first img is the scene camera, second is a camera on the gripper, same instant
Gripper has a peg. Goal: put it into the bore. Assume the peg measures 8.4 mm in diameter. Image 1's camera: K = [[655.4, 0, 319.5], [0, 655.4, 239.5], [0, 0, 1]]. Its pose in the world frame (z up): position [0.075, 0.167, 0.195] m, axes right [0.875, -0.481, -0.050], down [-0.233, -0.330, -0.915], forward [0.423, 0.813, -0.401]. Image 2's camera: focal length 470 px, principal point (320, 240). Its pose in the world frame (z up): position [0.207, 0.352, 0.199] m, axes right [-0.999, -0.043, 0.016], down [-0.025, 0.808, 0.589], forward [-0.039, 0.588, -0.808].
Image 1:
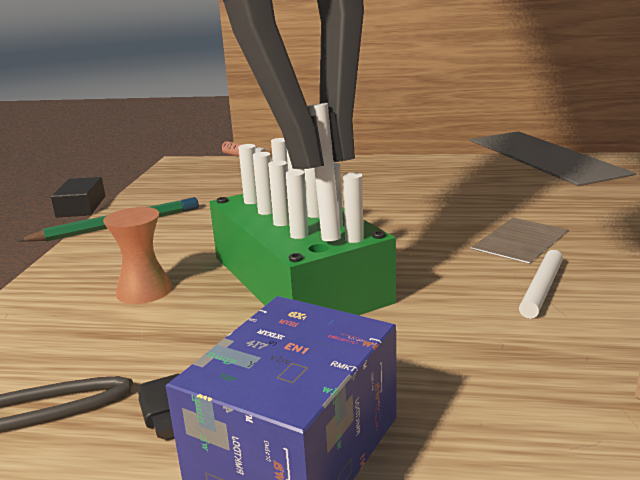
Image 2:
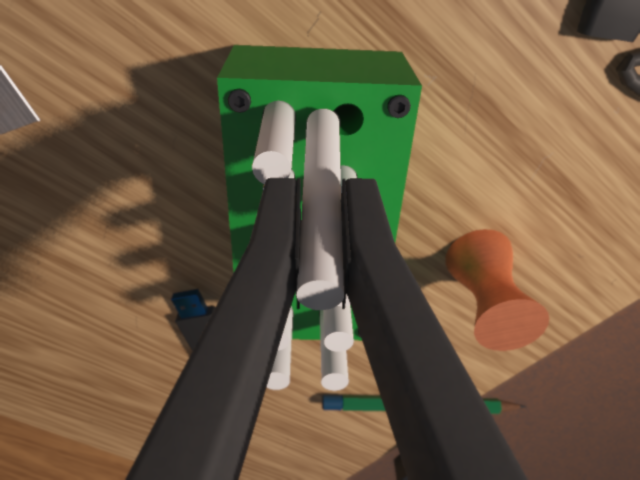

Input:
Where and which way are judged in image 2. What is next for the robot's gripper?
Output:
Swing the peg's tail end 2.7° right and 8.4° toward the camera, pivoting on its leading end. Shift the peg 6.5 mm right and 1.1 mm away from the camera. Then guide it straight in.
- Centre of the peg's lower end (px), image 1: (331, 238)
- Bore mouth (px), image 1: (318, 248)
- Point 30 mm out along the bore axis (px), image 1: (314, 183)
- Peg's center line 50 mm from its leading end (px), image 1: (319, 124)
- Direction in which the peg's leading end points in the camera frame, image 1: [0.10, 0.96, 0.26]
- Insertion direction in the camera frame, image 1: [0.05, 0.91, 0.40]
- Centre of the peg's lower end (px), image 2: (323, 123)
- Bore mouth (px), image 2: (347, 119)
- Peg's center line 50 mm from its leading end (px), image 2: (320, 261)
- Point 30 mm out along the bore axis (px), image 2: (355, 171)
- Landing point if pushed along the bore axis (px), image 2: (322, 118)
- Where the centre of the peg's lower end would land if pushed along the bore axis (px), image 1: (331, 244)
